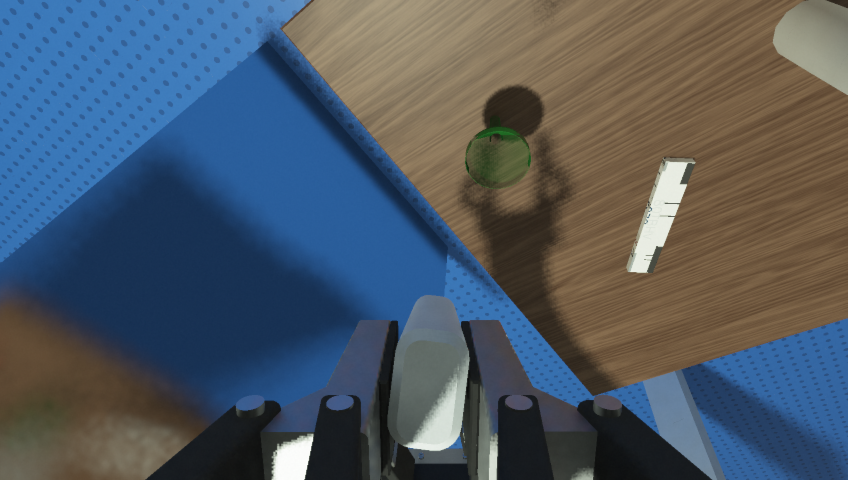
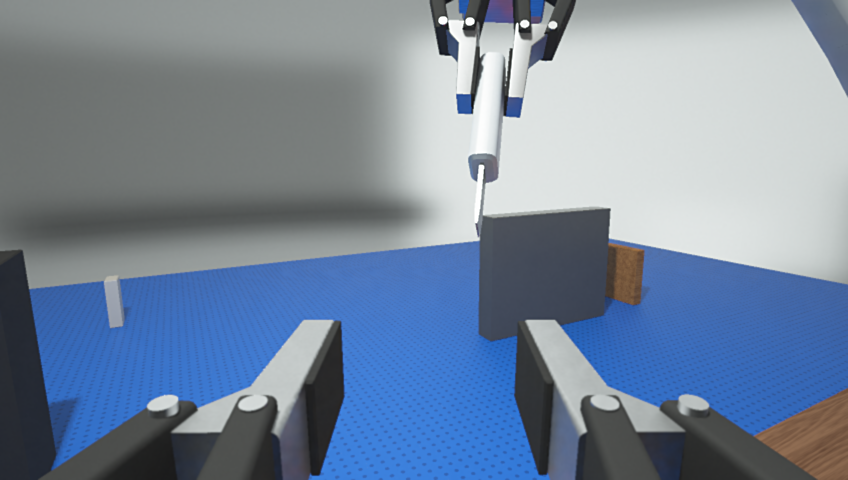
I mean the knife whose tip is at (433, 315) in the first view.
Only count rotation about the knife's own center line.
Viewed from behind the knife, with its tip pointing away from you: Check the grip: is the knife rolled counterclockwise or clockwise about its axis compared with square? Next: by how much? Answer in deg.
7 deg clockwise
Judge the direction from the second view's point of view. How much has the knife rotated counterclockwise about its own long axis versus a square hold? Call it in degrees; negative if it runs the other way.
7
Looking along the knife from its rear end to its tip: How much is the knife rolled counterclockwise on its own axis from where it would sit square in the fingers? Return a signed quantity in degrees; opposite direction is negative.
-7
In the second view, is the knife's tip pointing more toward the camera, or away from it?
toward
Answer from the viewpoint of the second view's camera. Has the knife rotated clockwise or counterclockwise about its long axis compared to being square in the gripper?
counterclockwise
